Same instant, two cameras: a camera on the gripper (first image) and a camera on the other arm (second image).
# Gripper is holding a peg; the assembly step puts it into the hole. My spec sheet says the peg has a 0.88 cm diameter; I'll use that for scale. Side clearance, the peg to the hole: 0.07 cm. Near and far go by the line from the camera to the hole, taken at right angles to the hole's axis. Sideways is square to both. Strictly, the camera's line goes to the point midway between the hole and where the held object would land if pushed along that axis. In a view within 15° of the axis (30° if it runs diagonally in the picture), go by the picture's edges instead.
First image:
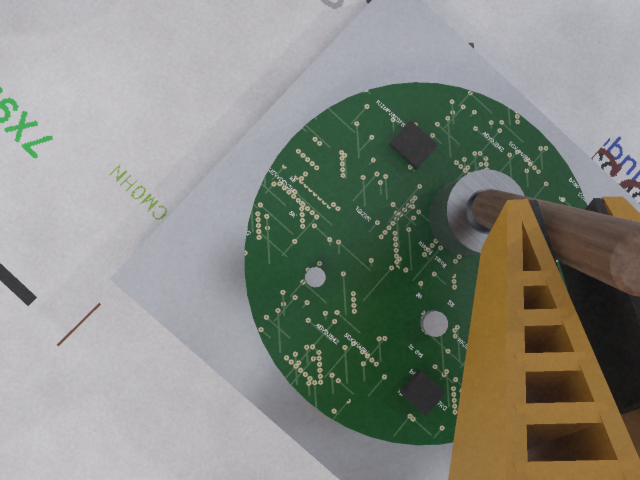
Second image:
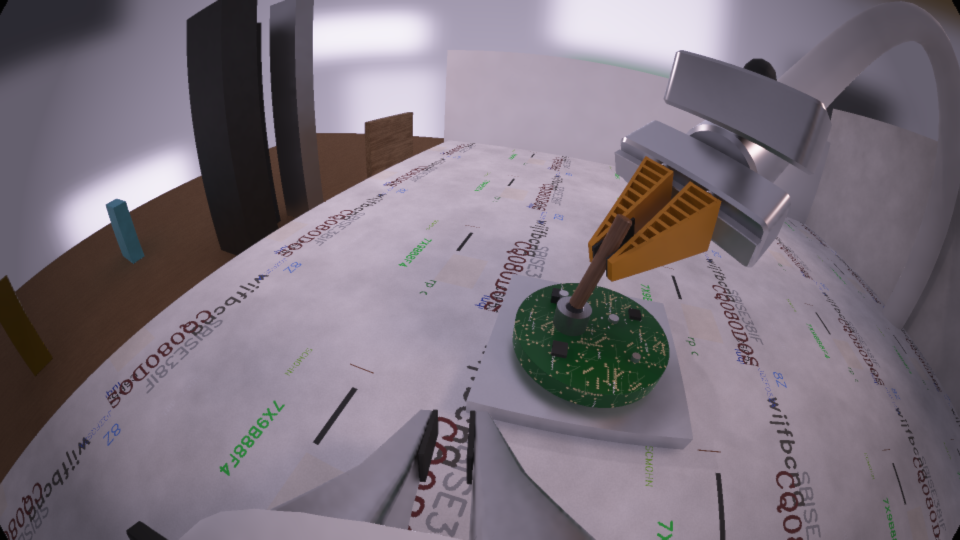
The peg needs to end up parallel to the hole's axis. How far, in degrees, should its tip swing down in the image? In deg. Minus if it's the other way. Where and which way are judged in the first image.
+12
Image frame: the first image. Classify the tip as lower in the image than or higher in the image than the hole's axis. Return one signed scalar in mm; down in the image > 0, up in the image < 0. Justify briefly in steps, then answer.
Tip at [489, 207], hole at [487, 211]
Gap along the axis ≈ 2.4 mm
Pushed straight in, it lands at [485, 208]
Its miss has a component of 3.1 px up in the image
Scale that way ≈ 4.17 px/mm
Offset = 3.1 / 4.17 = 0.7 mm
Answer: -0.7
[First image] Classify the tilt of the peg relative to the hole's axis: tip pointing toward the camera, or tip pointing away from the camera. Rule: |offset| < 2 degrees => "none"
Away
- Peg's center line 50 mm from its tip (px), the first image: [620, 252]
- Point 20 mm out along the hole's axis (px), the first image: [533, 198]
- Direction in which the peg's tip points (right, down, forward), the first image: [0.01, -0.20, 0.98]
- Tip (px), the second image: [575, 304]
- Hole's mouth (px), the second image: [574, 307]
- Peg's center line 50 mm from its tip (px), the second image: [619, 227]
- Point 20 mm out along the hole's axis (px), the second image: [582, 277]
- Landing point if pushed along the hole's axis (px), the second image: [574, 308]
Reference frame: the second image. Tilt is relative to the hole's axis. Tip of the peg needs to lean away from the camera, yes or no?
Yes
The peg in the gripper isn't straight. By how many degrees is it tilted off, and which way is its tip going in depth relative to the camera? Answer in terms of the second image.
7°, tip toward the camera
